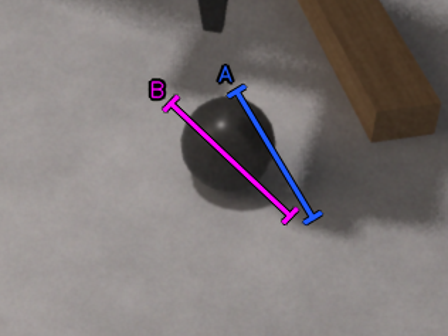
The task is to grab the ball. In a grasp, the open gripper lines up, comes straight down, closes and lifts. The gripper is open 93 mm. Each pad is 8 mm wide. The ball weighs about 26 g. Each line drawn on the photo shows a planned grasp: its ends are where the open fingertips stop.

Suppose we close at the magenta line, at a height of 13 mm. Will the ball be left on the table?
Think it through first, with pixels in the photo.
Open fingertips: [170, 103] and [290, 215]
Way in: clear.
The fingers overlap it by 31 mm from their tips.
Width at the pads: 43 mm
Once gripped, the pads press on it head-on.
Weight: about 26 g
Center of mass: [227, 143], 1 mm horizontally from the middle of where it's gripped
The pads can hold that.
Answer: No.
